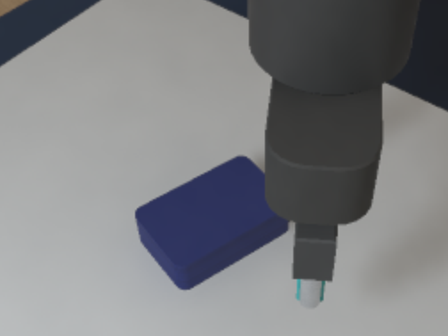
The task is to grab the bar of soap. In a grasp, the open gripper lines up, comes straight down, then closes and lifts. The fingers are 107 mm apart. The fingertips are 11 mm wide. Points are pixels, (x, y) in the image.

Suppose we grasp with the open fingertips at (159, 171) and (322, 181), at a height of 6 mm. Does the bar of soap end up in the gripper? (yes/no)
no
